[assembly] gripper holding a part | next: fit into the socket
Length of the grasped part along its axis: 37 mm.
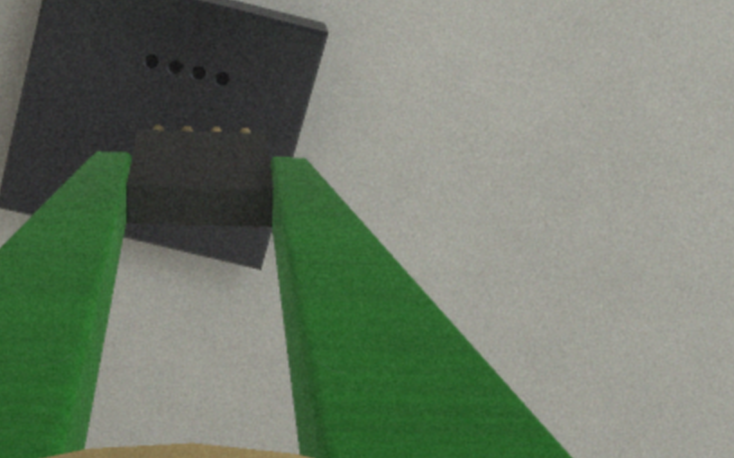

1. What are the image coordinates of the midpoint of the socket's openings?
[187, 70]
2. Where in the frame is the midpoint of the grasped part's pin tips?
[201, 131]
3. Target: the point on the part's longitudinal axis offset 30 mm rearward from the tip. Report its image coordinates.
[199, 190]
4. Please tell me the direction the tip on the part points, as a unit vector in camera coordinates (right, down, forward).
[0.00, -0.25, 0.97]
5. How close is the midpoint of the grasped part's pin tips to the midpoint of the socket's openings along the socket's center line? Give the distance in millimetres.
Can't tell exactly when looking along the axis: roughly 25 to 51 mm. A look from the side would settle it.
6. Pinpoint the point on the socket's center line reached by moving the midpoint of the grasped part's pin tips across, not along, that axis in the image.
[181, 130]
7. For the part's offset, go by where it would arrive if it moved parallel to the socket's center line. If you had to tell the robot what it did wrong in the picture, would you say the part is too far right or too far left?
I'd say it's too far right.
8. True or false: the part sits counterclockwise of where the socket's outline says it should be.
True.
